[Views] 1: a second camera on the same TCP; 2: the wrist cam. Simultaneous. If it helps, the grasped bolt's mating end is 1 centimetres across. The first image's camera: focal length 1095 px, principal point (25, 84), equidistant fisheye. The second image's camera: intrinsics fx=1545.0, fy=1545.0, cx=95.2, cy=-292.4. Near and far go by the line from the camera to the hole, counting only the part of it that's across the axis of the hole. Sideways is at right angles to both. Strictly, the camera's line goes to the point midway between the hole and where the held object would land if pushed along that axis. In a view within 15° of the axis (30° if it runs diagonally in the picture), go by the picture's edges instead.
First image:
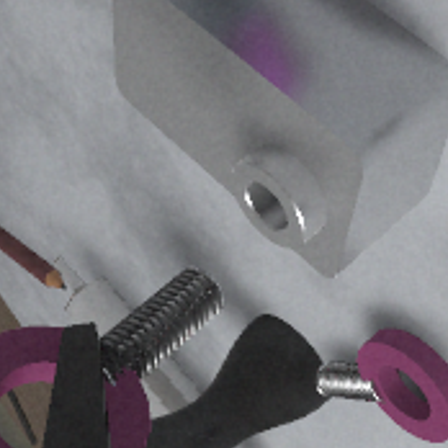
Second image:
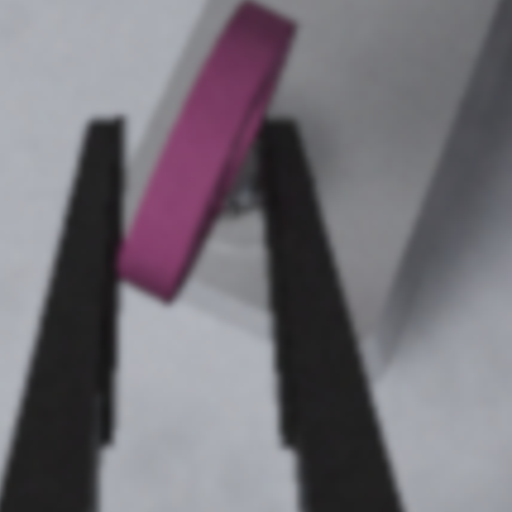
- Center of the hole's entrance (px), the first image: (265, 206)
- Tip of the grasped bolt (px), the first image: (203, 289)
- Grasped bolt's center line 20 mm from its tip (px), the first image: (125, 354)
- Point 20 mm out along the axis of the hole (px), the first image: (186, 268)
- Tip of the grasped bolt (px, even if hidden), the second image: (220, 182)
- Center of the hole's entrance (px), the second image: (240, 174)
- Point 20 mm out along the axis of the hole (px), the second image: (217, 129)
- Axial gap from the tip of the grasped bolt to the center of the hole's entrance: 22.3 mm
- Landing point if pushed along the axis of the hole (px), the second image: (246, 229)
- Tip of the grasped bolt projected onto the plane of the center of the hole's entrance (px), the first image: (293, 218)

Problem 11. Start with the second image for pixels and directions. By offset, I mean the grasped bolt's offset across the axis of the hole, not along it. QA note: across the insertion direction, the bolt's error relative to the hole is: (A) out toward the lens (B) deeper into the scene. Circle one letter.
A

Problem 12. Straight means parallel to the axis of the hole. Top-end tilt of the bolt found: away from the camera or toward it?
The top end is tilted 13° toward the camera.
